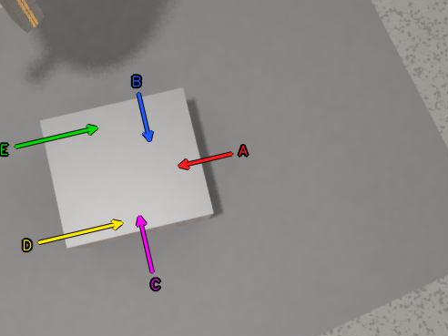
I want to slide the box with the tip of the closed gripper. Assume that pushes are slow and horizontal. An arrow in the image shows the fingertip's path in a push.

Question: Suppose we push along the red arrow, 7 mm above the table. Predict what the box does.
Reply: It slides along with almost no turn.
